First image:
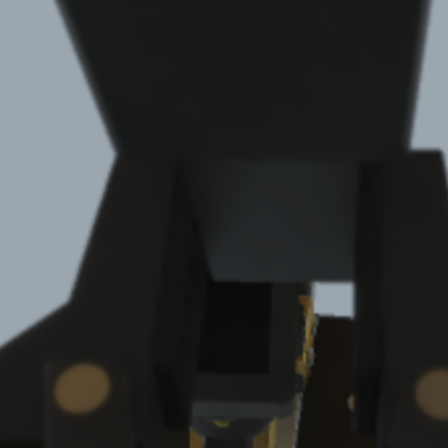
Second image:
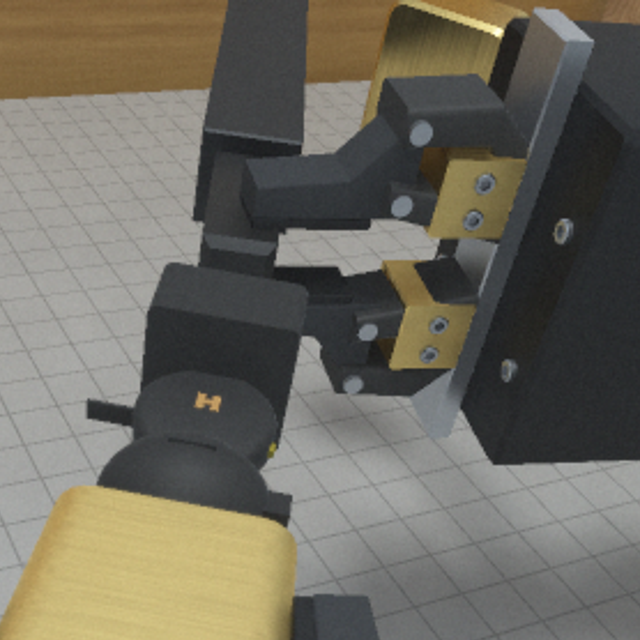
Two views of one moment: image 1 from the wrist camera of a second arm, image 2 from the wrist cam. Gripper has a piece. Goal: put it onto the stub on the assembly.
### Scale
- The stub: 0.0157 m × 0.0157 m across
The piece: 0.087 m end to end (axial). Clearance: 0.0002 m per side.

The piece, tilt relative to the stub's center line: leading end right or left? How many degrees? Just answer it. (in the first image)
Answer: 1 degree right
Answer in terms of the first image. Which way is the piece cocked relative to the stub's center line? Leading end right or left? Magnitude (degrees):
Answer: 1 degree right
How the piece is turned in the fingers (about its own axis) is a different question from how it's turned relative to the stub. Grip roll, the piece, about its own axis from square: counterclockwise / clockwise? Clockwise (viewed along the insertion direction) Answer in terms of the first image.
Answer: clockwise
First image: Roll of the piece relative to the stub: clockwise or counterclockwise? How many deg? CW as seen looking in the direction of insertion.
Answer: 0 degrees
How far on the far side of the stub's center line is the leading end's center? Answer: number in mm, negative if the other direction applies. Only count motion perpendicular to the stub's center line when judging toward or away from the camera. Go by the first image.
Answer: 3
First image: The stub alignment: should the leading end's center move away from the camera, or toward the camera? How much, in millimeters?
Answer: 3 mm toward
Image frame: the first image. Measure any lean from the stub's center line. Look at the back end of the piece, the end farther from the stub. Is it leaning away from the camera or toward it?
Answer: Away
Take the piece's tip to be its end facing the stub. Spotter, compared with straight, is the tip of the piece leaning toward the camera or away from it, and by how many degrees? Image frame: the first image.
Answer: Toward the camera, 5°
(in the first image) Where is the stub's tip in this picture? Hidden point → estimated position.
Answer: x=286, y=223
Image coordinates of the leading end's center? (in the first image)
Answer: x=216, y=318
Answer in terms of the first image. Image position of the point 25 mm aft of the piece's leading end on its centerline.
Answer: x=224, y=351
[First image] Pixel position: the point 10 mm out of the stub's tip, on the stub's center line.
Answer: x=289, y=252
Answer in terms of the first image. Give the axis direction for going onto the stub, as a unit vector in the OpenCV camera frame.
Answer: [0.02, -0.46, -0.89]
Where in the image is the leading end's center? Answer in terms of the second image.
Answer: x=227, y=336
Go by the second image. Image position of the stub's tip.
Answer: x=234, y=277
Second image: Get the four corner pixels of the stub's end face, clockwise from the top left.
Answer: x=209, y=247, x=266, y=256, x=258, y=305, x=203, y=298
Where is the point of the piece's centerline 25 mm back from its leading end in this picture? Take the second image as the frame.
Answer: x=205, y=420
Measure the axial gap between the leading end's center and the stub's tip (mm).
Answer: 39
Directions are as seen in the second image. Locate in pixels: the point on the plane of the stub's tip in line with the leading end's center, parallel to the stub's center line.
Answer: x=240, y=225
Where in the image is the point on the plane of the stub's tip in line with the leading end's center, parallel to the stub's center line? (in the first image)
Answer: x=186, y=219
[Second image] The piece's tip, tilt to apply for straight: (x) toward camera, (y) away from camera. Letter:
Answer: x
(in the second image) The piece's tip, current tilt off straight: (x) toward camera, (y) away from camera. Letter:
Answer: y
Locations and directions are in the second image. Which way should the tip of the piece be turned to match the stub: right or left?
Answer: Left
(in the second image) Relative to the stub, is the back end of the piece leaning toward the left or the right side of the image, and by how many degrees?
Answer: Toward the left side, 4 degrees
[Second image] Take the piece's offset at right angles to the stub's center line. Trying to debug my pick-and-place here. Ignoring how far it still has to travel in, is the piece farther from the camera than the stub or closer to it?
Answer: Closer
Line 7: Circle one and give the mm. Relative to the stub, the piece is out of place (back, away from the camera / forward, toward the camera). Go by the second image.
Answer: Forward, toward the camera, 12 mm
